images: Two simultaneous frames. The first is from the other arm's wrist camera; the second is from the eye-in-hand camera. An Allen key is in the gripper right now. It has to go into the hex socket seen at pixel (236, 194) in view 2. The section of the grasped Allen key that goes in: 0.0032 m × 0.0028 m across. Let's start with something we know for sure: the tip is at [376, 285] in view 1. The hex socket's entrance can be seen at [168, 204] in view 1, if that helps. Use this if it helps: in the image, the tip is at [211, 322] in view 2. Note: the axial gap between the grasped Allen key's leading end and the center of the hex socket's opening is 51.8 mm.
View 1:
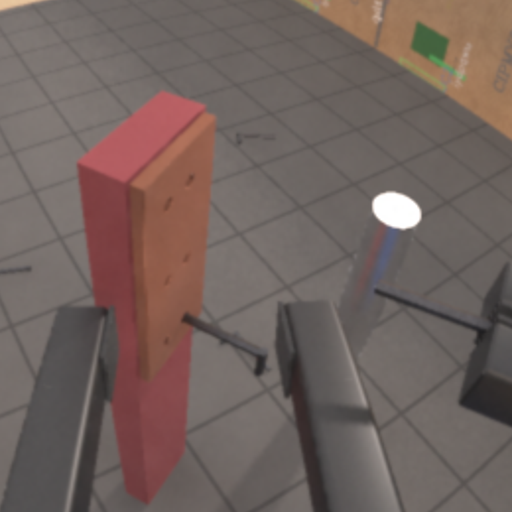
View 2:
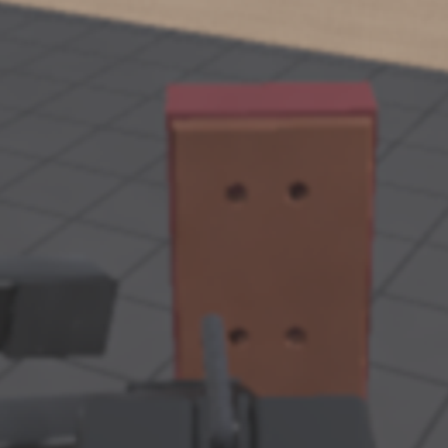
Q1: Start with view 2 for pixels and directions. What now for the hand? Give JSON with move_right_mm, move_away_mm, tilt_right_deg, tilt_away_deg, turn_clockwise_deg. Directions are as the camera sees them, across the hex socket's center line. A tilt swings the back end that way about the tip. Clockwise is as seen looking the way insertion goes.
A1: {"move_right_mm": 4.3, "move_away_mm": 6.2, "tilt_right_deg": -2, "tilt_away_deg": 0, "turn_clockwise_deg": 0}
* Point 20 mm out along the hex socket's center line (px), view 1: [244, 236]
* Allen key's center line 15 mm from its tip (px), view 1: [443, 311]
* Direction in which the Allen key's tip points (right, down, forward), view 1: [-0.89, -0.33, 0.33]
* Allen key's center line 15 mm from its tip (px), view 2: [217, 388]
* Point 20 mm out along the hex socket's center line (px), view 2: [239, 249]
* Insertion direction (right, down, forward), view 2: [0.00, -0.39, 0.92]
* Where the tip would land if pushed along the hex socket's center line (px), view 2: [210, 161]
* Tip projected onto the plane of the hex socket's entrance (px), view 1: [158, 195]
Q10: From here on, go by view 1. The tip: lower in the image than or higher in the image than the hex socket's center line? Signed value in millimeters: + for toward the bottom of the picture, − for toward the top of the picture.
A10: -1.0
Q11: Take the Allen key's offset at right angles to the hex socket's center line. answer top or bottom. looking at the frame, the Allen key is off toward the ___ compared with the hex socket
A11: top
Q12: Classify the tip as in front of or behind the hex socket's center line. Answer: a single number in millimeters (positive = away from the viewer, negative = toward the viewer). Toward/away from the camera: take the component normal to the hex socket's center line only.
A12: -7.5
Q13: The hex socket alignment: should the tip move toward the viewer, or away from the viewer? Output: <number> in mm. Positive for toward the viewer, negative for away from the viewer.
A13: -7.5
